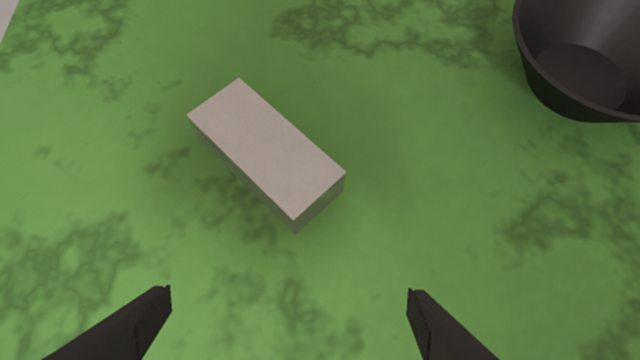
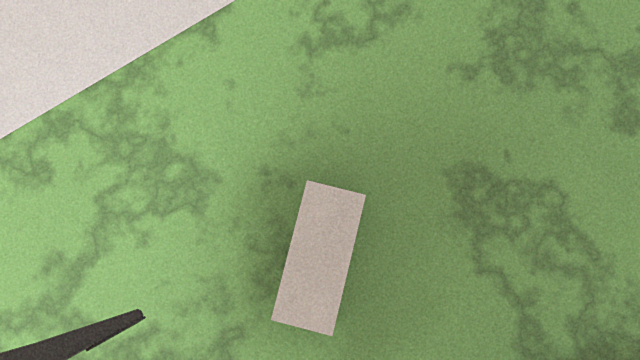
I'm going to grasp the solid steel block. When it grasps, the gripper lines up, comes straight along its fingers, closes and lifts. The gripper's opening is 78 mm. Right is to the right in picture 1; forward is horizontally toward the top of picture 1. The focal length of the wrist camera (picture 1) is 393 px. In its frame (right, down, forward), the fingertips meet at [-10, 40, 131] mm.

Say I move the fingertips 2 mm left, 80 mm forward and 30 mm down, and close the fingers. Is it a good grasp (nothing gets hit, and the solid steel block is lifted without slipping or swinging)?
No
